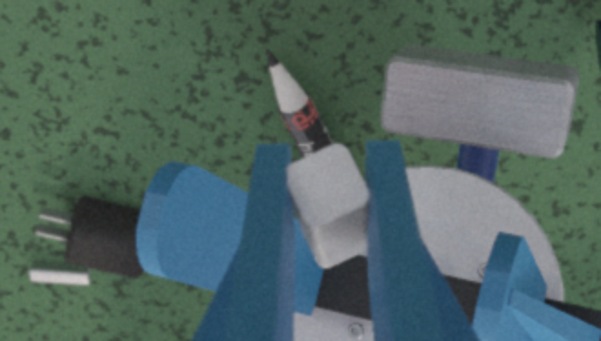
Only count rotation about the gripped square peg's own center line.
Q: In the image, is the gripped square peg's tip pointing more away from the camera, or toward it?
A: away
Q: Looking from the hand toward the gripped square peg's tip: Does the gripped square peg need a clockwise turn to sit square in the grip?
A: yes
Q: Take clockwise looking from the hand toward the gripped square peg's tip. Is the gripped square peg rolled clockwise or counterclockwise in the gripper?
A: counterclockwise
